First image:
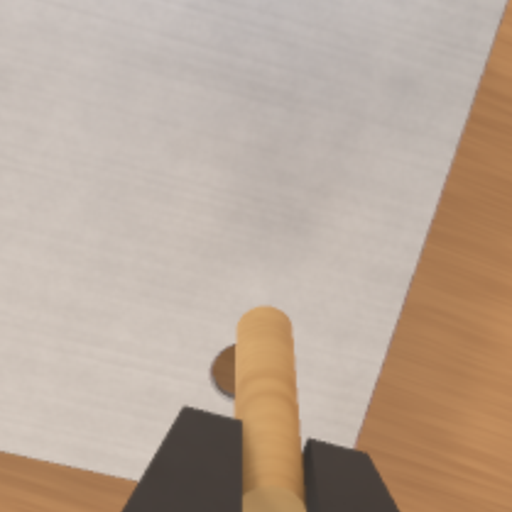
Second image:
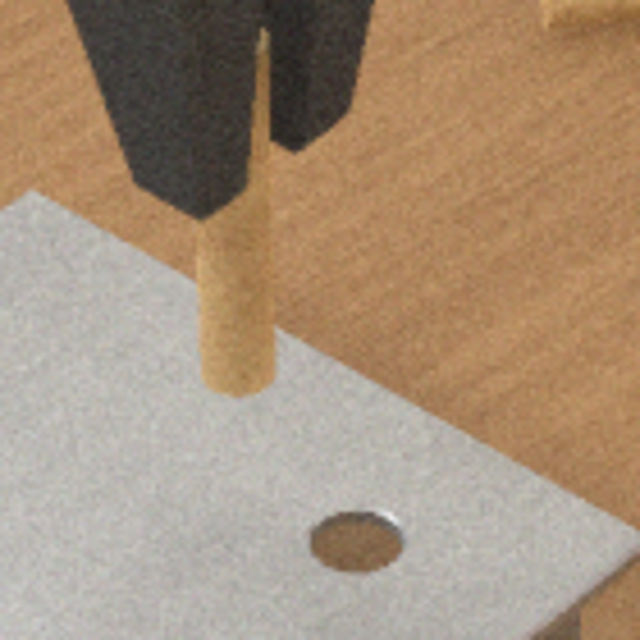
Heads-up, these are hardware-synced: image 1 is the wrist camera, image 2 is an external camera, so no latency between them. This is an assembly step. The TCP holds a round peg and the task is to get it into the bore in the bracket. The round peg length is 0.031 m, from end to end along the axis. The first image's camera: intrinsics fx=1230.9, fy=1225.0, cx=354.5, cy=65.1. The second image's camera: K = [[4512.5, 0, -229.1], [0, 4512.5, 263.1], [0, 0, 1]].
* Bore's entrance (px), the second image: [356, 539]
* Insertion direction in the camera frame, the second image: [0.09, 0.78, 0.63]

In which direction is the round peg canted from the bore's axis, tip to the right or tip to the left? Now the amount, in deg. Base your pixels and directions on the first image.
0°
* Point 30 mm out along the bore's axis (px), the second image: [353, 229]
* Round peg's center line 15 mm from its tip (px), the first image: [266, 409]
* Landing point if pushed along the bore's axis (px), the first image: [263, 285]
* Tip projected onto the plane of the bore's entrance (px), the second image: [242, 481]
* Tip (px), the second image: [238, 372]
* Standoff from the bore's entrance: 11.1 mm
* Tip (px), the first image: [264, 331]

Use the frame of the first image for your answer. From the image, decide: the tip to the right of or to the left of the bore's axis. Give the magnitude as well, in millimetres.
2.2 mm right

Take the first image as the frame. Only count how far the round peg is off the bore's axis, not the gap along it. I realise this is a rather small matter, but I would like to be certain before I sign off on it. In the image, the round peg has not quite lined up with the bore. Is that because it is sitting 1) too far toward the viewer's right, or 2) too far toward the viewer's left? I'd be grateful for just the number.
1
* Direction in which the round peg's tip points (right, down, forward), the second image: [0.09, 0.78, 0.63]
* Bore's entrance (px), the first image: [244, 373]
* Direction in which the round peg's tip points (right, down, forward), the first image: [-0.08, -0.25, 0.96]
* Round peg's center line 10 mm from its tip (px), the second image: [235, 269]

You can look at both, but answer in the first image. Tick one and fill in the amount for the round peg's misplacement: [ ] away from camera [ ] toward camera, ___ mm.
Toward camera, 10.6 mm
